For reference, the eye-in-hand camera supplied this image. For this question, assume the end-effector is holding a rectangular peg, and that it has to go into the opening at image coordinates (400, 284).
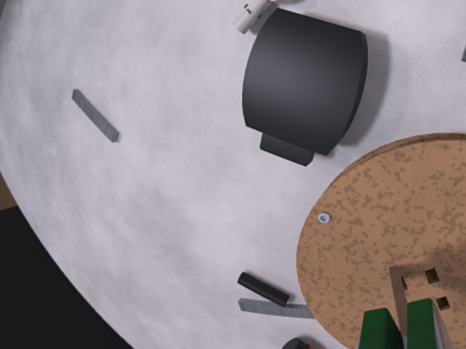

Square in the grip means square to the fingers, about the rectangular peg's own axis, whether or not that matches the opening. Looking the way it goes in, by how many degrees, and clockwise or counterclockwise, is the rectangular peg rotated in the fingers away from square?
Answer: It's rotated 13° clockwise away from square.
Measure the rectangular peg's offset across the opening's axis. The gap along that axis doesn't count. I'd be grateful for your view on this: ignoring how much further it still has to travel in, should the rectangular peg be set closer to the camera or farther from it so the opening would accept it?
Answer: farther
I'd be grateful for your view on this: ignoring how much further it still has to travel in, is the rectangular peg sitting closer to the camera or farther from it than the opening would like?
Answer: closer
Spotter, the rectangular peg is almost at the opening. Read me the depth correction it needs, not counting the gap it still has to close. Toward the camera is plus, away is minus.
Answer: -8.1 mm
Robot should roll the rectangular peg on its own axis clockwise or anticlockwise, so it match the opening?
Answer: anticlockwise
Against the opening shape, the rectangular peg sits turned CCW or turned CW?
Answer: CW
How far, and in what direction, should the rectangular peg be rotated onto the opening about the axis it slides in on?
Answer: 13 degrees counterclockwise
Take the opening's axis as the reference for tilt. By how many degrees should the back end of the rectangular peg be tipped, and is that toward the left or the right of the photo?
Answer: 8°, toward the left.
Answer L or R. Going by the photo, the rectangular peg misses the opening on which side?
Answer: L
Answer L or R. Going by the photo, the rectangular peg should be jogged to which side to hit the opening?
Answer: R
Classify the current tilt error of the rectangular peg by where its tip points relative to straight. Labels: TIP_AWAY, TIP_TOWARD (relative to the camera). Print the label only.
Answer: TIP_AWAY
